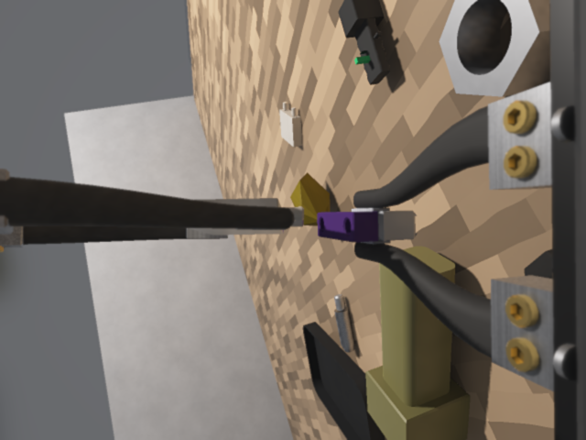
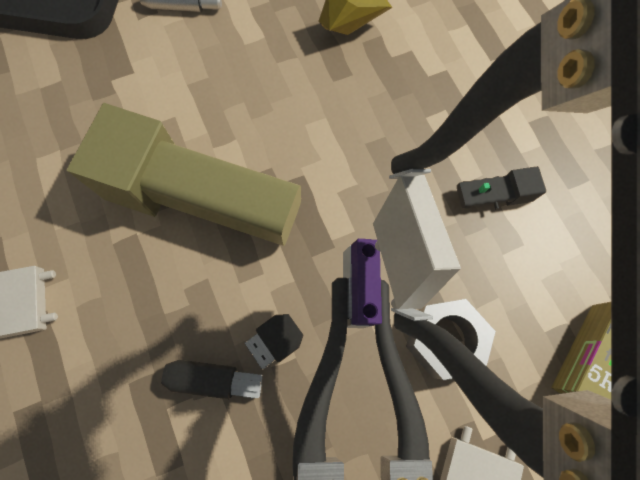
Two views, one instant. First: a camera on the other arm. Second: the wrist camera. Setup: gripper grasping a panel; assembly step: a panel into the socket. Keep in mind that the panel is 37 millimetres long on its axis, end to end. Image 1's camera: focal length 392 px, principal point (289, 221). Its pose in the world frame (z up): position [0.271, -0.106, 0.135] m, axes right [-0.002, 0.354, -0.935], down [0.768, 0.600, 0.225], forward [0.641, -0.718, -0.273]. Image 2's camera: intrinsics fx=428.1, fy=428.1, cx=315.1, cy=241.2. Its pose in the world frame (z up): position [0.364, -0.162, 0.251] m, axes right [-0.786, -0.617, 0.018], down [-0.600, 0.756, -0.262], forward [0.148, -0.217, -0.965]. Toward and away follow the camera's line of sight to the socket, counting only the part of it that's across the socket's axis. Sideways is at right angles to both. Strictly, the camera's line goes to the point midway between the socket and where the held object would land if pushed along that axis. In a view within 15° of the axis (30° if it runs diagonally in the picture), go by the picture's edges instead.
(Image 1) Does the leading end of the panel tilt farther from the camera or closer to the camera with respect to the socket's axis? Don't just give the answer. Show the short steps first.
Leading end at (303, 217)
10 mm back along its center line: (275, 218)
If it were straight, that would be at (276, 218)
The difference has a component of 2.0 px farther from the camera
At about 0.66 px/mm, that's 2.0 / 0.66 = 3.0 mm
Its tail end leans asin(3.0 / 10) = 17° that way, so its leading end points closer to the camera
=> closer
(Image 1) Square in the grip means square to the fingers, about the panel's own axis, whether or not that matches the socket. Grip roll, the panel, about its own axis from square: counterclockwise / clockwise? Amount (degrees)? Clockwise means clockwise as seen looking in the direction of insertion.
0°
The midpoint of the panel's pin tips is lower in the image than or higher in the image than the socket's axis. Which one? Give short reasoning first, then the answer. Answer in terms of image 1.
Leading end at (303, 217), socket at (333, 225)
Gap along the axis ≈ 11.1 mm
Pushed straight in, it lands at (332, 216)
Its miss has a component of 9.2 px up in the image
Scale that way ≈ 2.76 px/mm
Offset = 9.2 / 2.76 = 3.3 mm
=> higher
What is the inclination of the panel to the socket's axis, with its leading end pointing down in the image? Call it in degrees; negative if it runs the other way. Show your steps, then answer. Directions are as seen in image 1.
Leading end at (303, 217)
10 mm back along its center line: (275, 218)
If it were straight, that would be at (276, 218)
The difference has a component of 0.5 px up in the image
At about 2.84 px/mm, that's 0.5 / 2.84 = 0.2 mm
Its tail end leans asin(0.2 / 10) = 1° that way, so its leading end points down in the image
=> 1
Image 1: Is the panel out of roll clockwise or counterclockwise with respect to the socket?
counterclockwise
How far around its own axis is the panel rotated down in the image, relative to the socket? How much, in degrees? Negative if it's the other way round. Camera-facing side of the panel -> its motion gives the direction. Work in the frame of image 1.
-7
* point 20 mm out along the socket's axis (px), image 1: (279, 228)
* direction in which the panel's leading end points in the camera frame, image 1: [1.00, -0.02, -0.03]
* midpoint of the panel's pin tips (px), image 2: (387, 275)
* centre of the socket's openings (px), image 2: (369, 279)
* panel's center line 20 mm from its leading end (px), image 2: (408, 246)
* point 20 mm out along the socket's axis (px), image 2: (387, 269)
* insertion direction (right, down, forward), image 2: [-0.21, 0.27, 0.94]
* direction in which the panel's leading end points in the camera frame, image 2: [-0.21, 0.54, 0.81]
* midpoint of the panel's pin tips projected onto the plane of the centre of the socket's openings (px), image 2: (377, 280)
